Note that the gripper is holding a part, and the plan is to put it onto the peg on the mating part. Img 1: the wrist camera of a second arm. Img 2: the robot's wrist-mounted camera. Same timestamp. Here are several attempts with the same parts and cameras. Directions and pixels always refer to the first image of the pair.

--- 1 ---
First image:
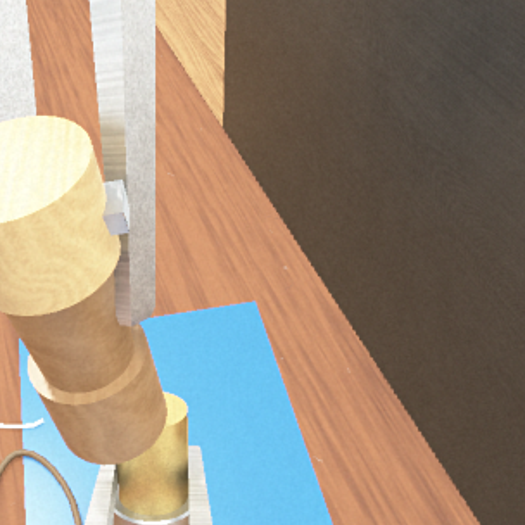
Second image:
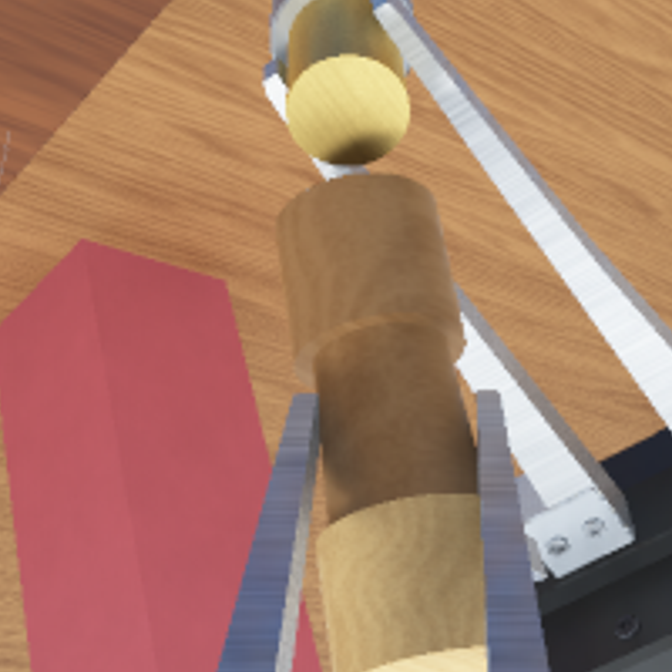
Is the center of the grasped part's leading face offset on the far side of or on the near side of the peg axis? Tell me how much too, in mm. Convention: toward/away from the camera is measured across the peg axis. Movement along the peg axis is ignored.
12 mm to the near side
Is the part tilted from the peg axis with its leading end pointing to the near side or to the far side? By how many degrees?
25° to the far side
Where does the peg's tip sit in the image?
x=150, y=409

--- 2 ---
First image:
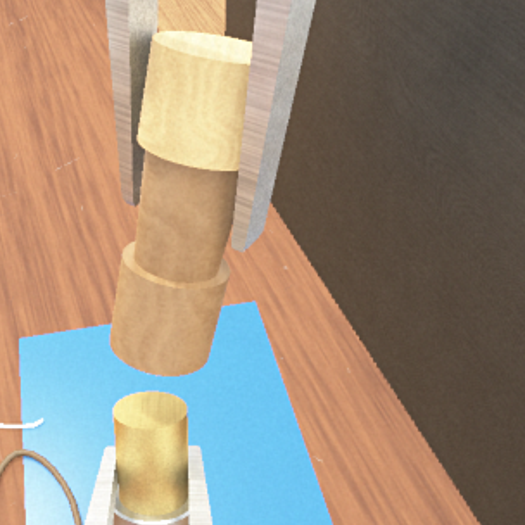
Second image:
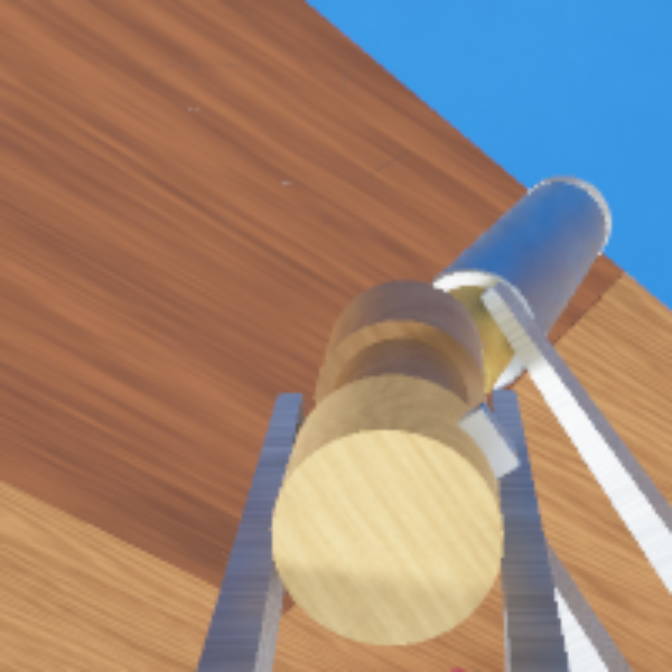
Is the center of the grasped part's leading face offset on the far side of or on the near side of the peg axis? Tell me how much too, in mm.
7 mm to the far side
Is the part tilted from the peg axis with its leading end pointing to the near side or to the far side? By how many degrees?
9° to the far side
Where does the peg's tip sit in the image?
x=150, y=409
